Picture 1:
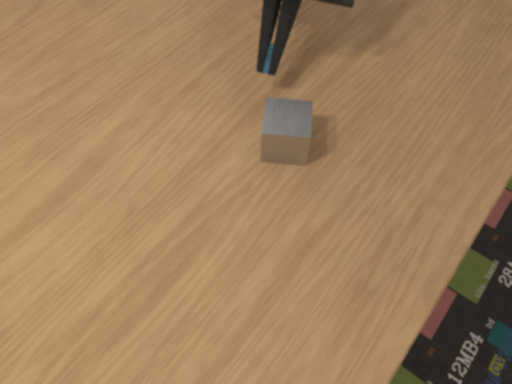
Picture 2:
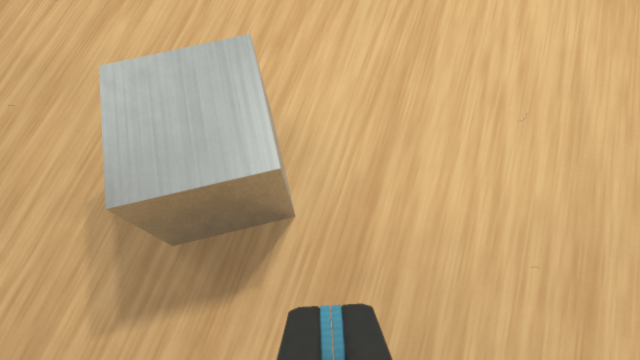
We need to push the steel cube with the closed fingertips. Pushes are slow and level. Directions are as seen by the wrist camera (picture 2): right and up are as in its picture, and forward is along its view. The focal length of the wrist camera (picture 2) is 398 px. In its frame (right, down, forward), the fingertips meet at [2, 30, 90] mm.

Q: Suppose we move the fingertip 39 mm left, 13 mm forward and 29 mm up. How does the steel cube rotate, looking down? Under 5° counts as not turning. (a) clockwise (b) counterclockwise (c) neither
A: a
